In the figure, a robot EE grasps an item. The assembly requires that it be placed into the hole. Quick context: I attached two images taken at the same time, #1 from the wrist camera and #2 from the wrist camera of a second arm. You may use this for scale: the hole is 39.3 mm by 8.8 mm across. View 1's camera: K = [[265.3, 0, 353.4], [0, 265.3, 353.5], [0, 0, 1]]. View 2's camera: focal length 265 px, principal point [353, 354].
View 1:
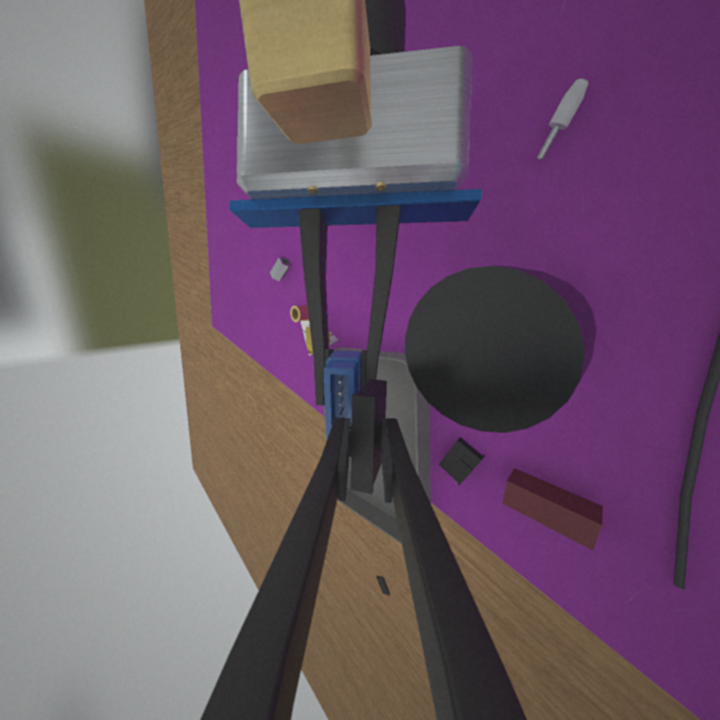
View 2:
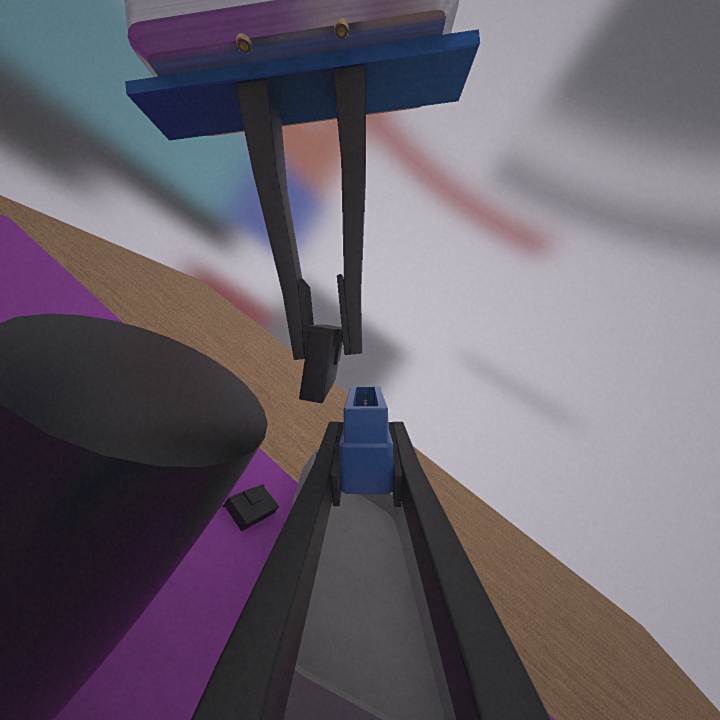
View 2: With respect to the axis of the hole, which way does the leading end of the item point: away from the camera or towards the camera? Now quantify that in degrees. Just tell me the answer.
away, 5 degrees
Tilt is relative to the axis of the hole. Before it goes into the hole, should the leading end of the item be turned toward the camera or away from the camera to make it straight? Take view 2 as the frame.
toward
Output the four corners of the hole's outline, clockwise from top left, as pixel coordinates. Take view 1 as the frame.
[329, 373], [347, 374], [348, 446], [331, 445]
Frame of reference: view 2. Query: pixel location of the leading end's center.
[320, 388]
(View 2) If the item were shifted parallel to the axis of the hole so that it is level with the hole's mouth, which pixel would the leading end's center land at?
[320, 394]
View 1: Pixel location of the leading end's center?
[377, 418]
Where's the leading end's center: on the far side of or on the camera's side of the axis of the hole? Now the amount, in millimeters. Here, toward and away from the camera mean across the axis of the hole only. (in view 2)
far side, 2.6 mm
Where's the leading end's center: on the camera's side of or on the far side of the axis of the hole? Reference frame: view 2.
far side
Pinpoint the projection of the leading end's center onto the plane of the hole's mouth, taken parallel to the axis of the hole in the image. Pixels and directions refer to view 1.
[377, 415]
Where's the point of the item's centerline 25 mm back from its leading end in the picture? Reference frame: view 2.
[329, 328]
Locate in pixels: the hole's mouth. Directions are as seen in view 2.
[365, 395]
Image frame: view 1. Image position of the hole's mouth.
[339, 411]
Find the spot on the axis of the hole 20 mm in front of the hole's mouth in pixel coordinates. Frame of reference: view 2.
[364, 345]
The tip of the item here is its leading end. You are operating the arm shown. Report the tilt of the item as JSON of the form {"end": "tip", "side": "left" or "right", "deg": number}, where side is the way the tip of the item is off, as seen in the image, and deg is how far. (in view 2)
{"end": "tip", "side": "left", "deg": 10}
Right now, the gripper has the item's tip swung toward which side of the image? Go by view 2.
Left
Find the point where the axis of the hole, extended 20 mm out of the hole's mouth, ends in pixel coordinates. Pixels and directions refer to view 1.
[331, 434]
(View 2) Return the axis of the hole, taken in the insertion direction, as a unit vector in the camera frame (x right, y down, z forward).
[0.01, 1.00, 0.04]
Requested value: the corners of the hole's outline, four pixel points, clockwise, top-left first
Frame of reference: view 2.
[356, 387], [374, 387], [378, 406], [352, 406]
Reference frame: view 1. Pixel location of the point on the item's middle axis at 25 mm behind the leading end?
[362, 445]
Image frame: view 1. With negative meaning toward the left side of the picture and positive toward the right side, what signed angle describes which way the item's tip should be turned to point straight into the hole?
-11°
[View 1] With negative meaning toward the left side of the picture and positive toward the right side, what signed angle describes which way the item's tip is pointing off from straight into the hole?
+11°
